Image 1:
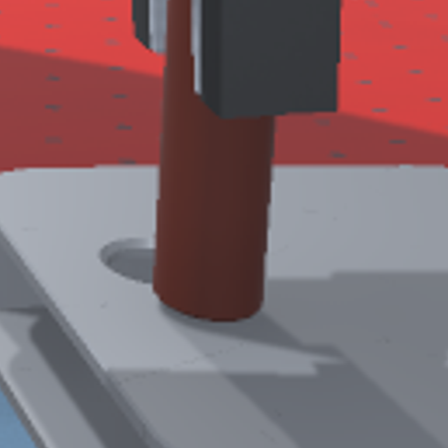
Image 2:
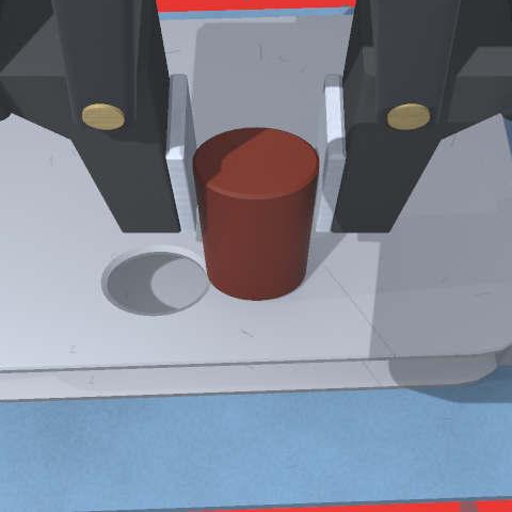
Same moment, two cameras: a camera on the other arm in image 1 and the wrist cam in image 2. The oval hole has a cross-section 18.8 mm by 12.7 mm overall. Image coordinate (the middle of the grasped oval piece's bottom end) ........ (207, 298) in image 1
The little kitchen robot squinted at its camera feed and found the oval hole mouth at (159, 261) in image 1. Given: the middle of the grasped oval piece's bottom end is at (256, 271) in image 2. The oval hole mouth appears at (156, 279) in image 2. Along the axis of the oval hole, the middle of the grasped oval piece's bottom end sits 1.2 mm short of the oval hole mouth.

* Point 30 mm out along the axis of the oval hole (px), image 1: (172, 15)
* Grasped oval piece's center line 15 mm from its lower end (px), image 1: (215, 171)
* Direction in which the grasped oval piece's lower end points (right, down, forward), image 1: [-0.08, 0.92, 0.40]
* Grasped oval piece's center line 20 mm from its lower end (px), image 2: (256, 220)
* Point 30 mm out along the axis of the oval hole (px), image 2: (134, 200)
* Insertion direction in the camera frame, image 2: [0.00, 0.47, 0.88]
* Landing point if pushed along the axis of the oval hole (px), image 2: (256, 273)
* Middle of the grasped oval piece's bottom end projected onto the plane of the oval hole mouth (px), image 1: (206, 308)
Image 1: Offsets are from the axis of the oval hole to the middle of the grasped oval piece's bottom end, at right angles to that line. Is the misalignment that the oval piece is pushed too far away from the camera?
No
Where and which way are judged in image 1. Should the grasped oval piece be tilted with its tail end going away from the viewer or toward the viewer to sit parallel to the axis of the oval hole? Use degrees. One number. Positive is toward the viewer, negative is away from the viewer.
0
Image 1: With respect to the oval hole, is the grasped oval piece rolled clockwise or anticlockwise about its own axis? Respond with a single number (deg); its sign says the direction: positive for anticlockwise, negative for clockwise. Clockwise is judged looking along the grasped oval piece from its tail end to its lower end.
-2
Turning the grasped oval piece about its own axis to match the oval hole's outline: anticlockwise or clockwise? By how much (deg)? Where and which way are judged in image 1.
Anticlockwise, 2 deg
